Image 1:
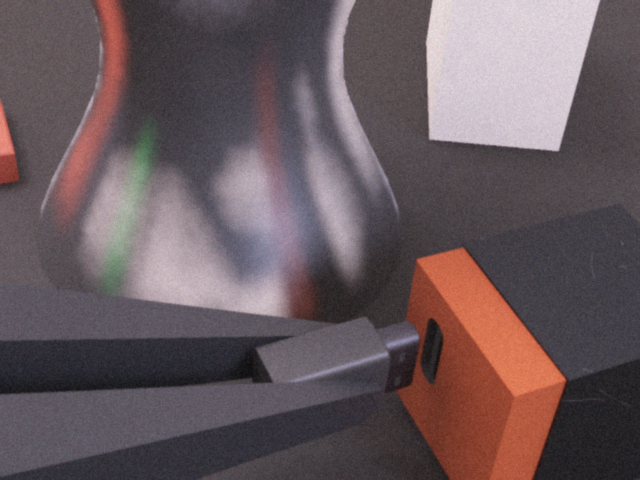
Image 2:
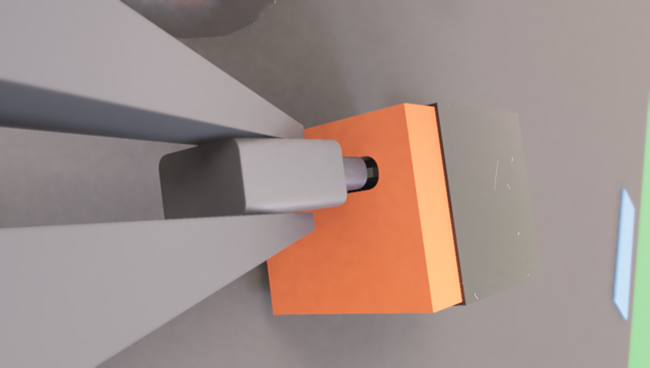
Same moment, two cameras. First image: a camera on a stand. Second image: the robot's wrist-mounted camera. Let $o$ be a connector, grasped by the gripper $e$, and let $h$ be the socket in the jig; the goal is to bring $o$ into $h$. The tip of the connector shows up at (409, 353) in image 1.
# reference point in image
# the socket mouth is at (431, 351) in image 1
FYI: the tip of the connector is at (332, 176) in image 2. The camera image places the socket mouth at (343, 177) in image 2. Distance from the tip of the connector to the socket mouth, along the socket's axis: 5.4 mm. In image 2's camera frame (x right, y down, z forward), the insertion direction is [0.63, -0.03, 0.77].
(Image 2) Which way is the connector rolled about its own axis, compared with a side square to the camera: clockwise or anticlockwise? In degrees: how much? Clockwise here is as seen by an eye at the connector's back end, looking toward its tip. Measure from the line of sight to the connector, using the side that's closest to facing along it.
anticlockwise, 5°
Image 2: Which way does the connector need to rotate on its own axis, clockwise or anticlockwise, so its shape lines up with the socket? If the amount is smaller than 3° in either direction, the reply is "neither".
neither
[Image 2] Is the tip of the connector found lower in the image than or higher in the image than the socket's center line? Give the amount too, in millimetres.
higher, 0.2 mm
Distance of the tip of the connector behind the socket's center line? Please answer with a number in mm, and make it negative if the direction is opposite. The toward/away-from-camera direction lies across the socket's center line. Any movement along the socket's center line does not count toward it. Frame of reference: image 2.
-1.5
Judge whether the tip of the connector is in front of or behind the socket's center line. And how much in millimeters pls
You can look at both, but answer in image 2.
in front, 1.5 mm
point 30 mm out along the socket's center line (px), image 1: (298, 390)
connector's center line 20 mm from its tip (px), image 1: (321, 380)
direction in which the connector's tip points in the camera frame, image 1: [0.91, -0.23, 0.34]
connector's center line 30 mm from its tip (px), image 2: (211, 183)
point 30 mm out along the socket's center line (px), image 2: (231, 181)
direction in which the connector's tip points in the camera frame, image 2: [0.63, -0.04, 0.77]
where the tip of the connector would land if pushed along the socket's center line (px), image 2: (349, 176)
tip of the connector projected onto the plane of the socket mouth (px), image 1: (432, 347)
